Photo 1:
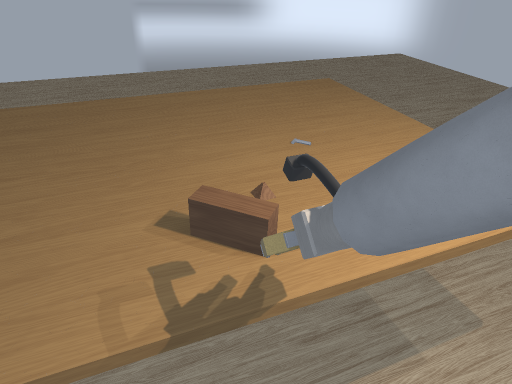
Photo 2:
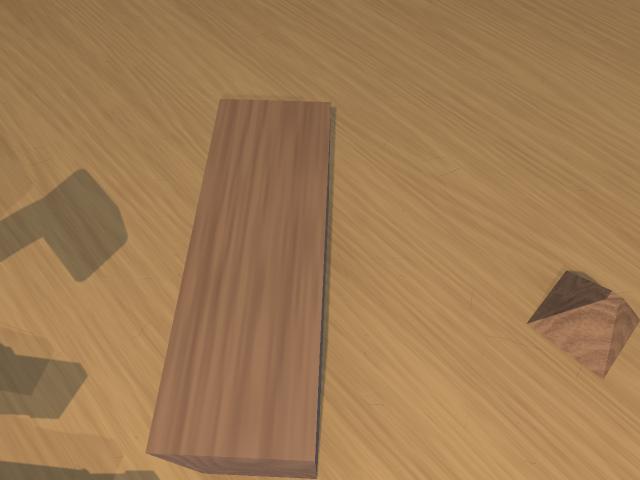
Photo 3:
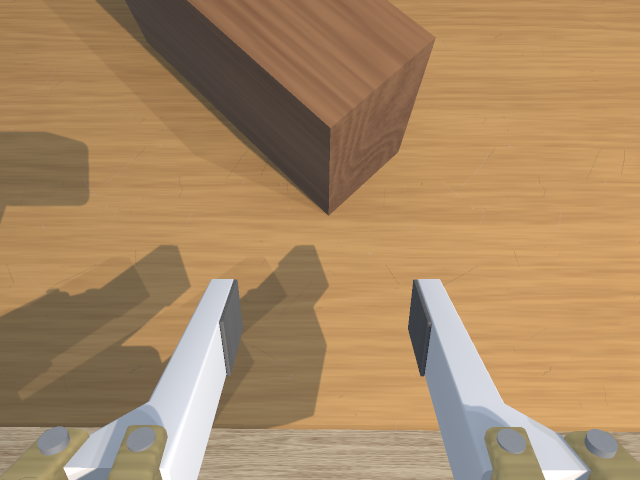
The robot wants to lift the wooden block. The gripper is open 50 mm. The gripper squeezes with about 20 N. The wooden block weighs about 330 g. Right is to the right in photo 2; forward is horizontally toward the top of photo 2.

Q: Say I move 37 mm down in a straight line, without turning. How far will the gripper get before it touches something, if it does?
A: All the way
